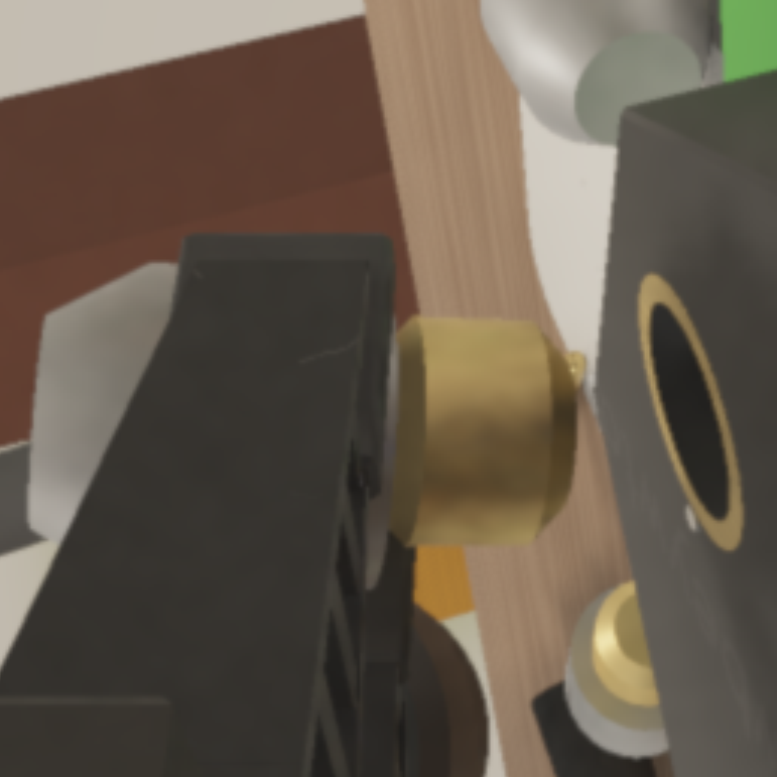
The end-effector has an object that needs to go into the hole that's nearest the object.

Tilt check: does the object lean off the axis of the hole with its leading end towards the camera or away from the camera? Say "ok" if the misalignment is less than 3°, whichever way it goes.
Away

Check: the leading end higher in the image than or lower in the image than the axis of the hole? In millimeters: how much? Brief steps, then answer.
Leading end at [559, 433], hole at [688, 410]
Gap along the axis ≈ 9.7 mm
Pushed straight in, it lands at [679, 398]
Its miss has a component of 14.5 px up in the image
Scale that way ≈ 13.3 px/mm
Offset = 14.5 / 13.3 = 1.1 mm
Answer: Higher, 1.1 mm

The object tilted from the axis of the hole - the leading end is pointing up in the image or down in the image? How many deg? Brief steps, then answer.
Leading end at [559, 433]
30 mm back along its center line: [154, 423]
If it were straight, that would be at [165, 547]
The difference has a component of 121.1 px up in the image
At about 14.0 px/mm, that's 121.1 / 14.0 = 8.6 mm
Its back end leans asin(8.6 / 30) = 17° that way, so its leading end points down in the image
Answer: Down, 17°
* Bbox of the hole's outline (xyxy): [649, 301, 731, 521]
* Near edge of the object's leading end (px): [577, 429]
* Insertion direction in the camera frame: [0.95, -0.24, 0.20]
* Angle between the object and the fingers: 85°
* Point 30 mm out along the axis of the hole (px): [301, 523]
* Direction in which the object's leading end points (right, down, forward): [0.97, 0.06, 0.22]
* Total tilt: 17°
